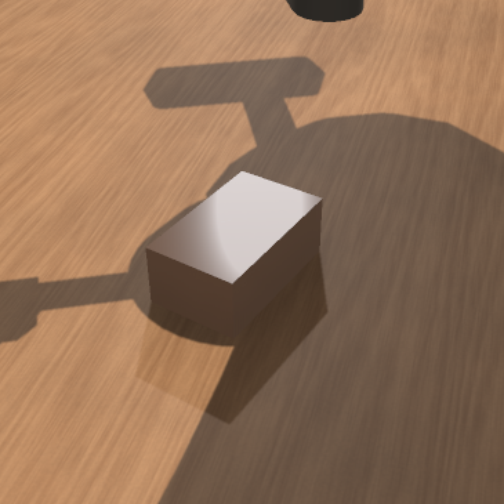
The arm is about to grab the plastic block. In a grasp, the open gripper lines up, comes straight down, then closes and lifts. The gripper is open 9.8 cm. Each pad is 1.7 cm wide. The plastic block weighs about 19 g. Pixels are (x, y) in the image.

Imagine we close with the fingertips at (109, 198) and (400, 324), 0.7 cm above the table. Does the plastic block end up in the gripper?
Yes
